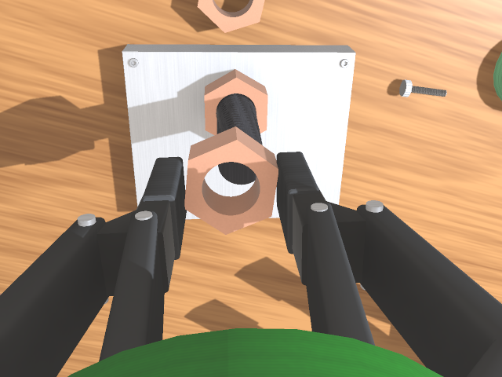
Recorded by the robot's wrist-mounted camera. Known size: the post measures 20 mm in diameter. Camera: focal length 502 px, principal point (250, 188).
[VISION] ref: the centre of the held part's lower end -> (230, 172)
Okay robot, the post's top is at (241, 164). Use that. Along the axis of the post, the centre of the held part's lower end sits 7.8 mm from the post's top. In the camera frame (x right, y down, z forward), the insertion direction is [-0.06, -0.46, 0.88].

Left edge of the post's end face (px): (219, 166)
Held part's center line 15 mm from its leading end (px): (230, 187)
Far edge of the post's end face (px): (243, 184)
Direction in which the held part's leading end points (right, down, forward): [-0.05, -0.39, 0.92]
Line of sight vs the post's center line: 25°
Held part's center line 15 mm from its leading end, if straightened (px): (231, 190)
